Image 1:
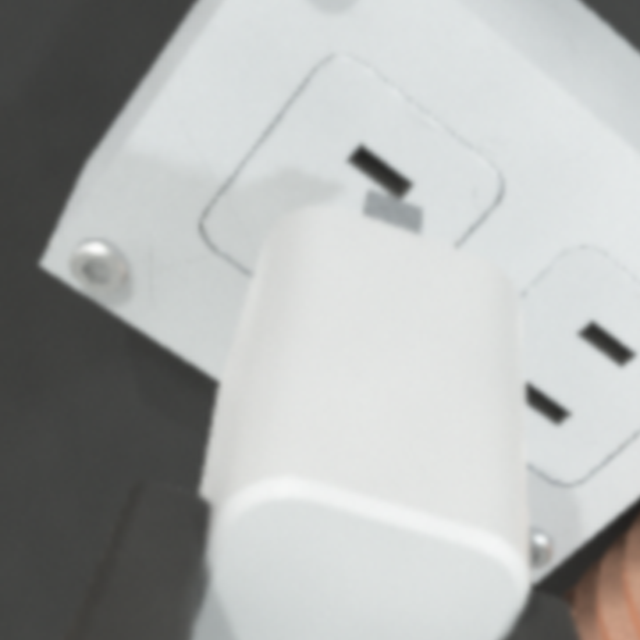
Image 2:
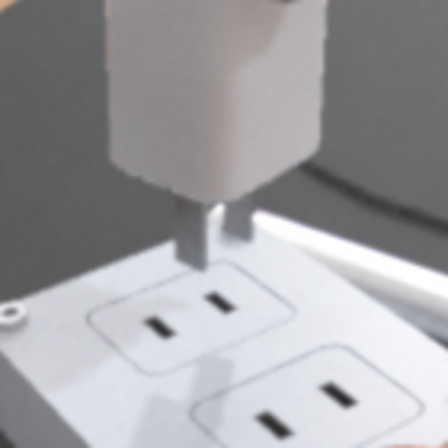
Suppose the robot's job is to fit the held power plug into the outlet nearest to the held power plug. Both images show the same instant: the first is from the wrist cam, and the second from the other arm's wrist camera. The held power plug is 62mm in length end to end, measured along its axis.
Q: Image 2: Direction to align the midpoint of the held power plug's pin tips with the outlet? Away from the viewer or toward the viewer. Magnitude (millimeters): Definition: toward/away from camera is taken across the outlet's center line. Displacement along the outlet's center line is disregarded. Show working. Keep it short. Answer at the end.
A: Image 2: tip at (215, 251), outlet at (190, 315)
Image 1: tip at (375, 249), outlet at (349, 209)
Let g be the gap along the axis, d the offset away from image 2's camera, and s the offset to the right in image 2
s ≈ 5.4 mm
In image 2 it looks 10.5 mm out along the axis: 0.84 g + 0.55 d - 0.01 s = 10.5
In image 1 it looks 3.4 mm out along the axis: 0.54 g - 0.67 d - 0.52 s = 3.4
Solving: g = 12.2 mm, d = 0.6 mm
=> 0.6 mm toward
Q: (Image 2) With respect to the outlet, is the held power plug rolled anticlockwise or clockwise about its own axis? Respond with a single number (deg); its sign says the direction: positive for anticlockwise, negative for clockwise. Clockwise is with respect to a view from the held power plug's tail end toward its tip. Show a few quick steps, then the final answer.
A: Across its tip, its midline runs from (201, 245) to (229, 257)
Matched to the outlet, that would run from (205, 243) to (224, 259)
So it's rolled about 18° anticlockwise
=> 18
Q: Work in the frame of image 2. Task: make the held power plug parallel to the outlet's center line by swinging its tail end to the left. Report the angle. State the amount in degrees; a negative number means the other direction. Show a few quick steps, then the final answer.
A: Tip at (215, 251)
30 mm back along its center line: (216, 94)
If it were straight, that would be at (201, 94)
The difference has a component of 14.2 px to the right
At about 6.14 px/mm, that's 14.2 / 6.14 = 2.3 mm
Its tail end leans asin(2.3 / 30) = 4° that way, so its tip points to the left
=> 4
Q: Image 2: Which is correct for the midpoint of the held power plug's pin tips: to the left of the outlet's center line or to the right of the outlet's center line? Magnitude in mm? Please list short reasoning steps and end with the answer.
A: Tip at (215, 251), outlet at (190, 315)
Gap along the axis ≈ 12.2 mm
Pushed straight in, it lands at (220, 310)
Its miss has a component of 30.2 px to the right
Scale that way ≈ 5.6 px/mm
Offset = 30.2 / 5.6 = 5.4 mm
=> 5.4 mm right
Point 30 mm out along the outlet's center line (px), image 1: (312, 361)
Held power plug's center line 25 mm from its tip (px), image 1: (365, 383)
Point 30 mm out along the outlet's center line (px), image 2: (175, 165)
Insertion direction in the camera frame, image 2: [0.06, 0.83, 0.55]
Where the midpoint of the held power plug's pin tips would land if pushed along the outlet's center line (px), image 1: (388, 191)
